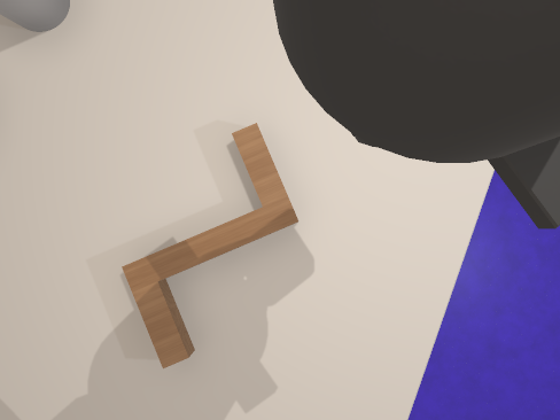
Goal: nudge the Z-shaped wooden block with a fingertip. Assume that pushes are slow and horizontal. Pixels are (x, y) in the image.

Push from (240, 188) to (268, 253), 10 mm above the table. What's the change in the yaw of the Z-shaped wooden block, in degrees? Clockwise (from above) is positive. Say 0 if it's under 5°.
25
